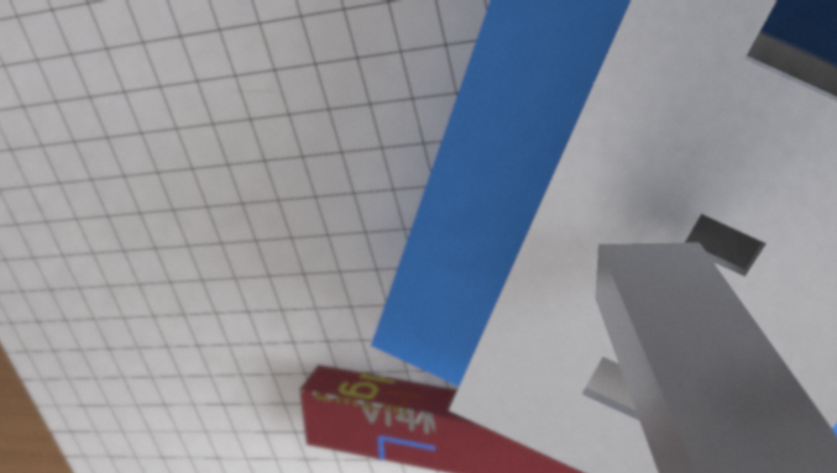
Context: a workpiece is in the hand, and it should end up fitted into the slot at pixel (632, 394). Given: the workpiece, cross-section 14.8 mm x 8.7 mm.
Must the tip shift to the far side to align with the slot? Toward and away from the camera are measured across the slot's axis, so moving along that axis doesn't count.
Yes
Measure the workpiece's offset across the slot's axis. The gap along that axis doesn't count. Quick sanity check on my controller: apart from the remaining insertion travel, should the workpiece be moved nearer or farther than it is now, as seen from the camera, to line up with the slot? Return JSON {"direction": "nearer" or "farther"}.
{"direction": "farther"}
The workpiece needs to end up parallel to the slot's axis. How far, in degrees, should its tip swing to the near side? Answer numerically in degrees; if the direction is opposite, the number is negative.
7
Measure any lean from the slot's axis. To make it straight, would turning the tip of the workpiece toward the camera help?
Yes
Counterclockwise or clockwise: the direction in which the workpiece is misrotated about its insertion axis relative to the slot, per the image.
counterclockwise
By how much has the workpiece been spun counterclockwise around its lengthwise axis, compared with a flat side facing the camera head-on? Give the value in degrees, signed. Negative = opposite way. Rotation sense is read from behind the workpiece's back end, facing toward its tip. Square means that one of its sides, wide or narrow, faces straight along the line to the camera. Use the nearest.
-29
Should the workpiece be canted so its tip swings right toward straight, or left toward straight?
Right
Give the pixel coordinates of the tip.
[646, 270]
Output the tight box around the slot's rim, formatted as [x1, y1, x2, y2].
[581, 356, 685, 430]
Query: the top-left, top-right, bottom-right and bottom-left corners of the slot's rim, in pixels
[602, 356], [685, 394], [660, 430], [581, 394]
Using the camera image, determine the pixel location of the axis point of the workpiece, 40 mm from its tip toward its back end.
[728, 427]
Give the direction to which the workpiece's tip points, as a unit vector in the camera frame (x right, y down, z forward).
[-0.07, -0.44, 0.90]
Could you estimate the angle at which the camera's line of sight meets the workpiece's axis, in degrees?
27°
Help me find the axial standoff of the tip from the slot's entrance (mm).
8.6 mm
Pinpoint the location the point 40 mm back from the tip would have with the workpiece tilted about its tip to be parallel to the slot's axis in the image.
[609, 447]
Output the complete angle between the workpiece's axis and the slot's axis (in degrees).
18°
